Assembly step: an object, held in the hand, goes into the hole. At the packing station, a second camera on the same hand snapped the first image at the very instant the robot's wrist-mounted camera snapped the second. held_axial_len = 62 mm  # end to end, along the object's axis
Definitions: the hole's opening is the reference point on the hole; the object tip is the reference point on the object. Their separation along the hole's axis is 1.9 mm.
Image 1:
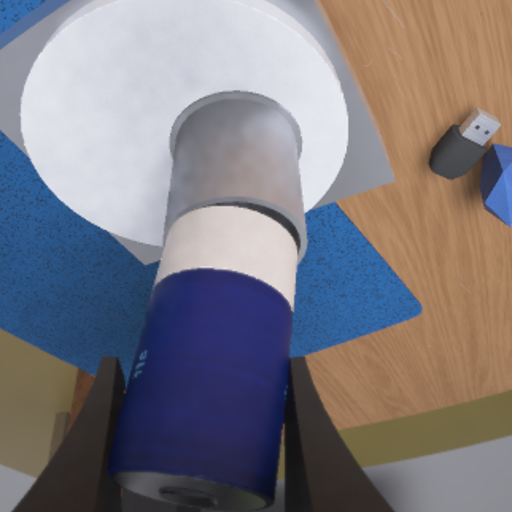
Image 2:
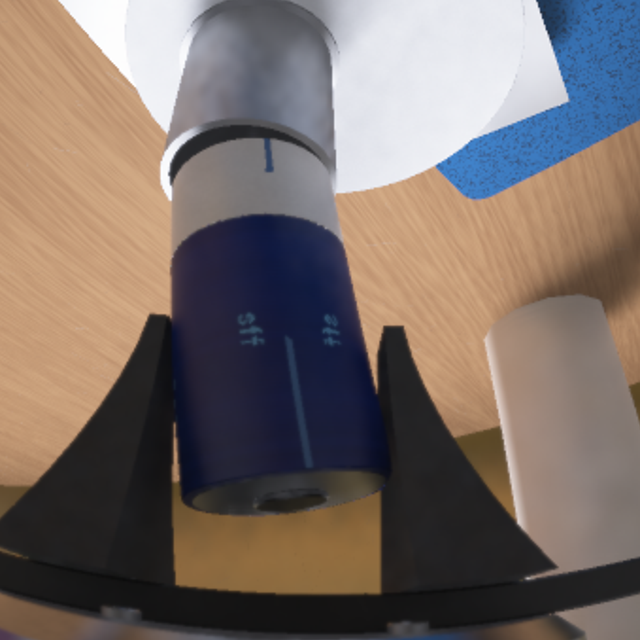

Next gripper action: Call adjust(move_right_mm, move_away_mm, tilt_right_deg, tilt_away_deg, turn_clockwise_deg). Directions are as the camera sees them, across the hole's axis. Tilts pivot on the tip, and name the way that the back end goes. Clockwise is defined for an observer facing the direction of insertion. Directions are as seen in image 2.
adjust(-0.9, -0.7, -7, 0, 0)
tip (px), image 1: (231, 250)
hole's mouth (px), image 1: (235, 246)
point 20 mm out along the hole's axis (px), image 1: (234, 313)
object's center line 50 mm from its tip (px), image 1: (197, 442)
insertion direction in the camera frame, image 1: [0.04, -0.76, 0.65]
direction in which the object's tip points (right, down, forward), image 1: [0.15, -0.75, 0.65]
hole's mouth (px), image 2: (248, 184)
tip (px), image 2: (251, 193)
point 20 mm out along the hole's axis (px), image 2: (242, 265)
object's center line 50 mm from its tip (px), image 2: (279, 431)
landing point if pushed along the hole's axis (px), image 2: (252, 186)
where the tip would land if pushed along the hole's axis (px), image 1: (231, 244)

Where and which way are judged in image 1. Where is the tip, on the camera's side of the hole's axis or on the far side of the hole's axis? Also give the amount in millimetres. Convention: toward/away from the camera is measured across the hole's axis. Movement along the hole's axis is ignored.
camera's side, 1 mm

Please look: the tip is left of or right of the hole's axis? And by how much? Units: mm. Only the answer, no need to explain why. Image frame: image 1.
left, 1 mm
